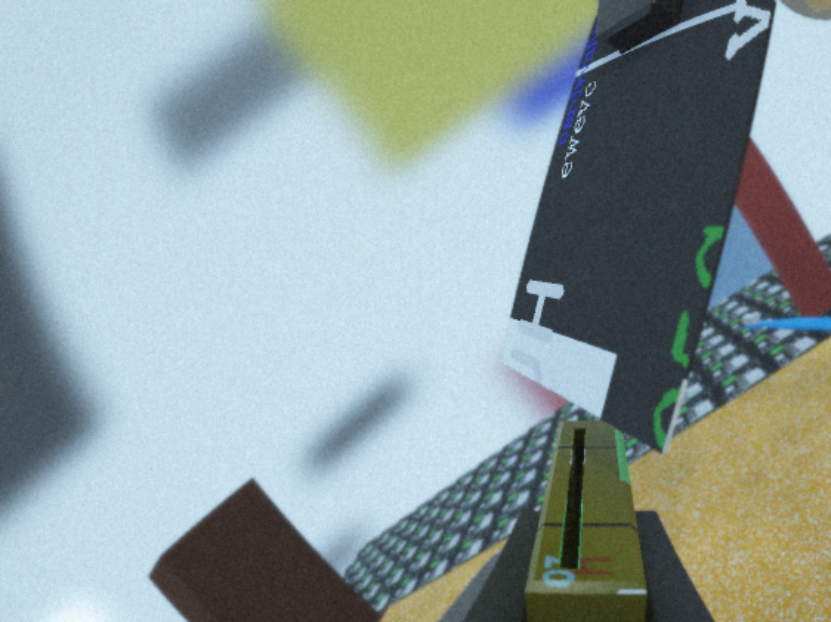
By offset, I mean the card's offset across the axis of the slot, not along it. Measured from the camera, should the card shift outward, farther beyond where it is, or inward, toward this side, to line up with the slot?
Outward
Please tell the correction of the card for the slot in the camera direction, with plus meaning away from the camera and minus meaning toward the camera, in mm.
+1.0 mm
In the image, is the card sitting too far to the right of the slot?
No
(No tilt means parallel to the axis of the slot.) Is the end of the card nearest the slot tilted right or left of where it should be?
left
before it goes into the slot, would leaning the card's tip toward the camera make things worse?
yes
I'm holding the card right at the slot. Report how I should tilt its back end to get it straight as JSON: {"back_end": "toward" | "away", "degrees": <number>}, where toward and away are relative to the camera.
{"back_end": "toward", "degrees": 5}
